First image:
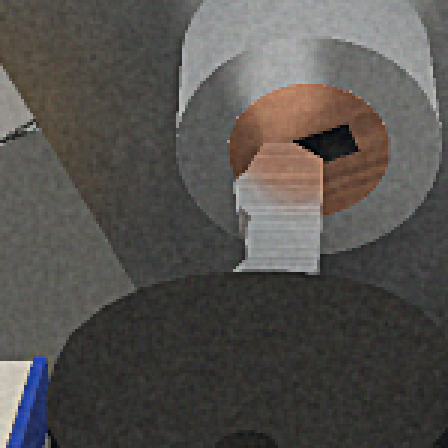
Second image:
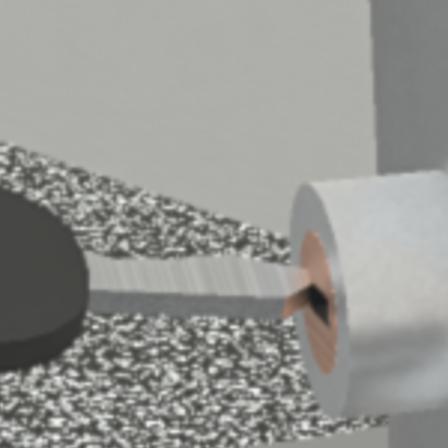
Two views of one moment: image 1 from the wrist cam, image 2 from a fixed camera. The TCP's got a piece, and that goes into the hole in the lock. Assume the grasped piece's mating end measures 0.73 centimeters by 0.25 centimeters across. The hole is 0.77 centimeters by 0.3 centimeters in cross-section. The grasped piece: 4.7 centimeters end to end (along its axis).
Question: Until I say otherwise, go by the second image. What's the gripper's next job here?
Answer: Tilt the piece's tail end 8 deg down in the image and 3 deg away from the camera, pivoting on its leading end. Twist it 20 deg counterclockwise, as seen from its tail end. Shift the piece 1 mm down in the image and 2 mm towards the camera. Then slide it straight in.
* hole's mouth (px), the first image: (309, 151)
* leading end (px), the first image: (278, 155)
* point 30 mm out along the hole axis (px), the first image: (318, 406)
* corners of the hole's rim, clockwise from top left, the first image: (259, 152), (347, 123), (360, 151), (272, 179)
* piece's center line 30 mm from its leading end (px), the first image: (257, 364)
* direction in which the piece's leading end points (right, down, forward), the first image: [0.00, -0.58, 0.81]
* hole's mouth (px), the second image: (318, 302)
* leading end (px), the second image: (307, 287)
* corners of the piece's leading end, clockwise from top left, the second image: (307, 269), (312, 282), (307, 305), (303, 291)
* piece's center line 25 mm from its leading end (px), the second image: (38, 275)
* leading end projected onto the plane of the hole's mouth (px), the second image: (311, 286)
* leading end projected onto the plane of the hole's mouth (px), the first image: (278, 152)
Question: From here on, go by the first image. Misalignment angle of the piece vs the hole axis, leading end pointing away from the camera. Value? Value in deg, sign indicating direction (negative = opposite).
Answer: 8
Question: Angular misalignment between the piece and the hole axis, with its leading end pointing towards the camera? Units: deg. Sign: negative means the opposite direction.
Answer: -8
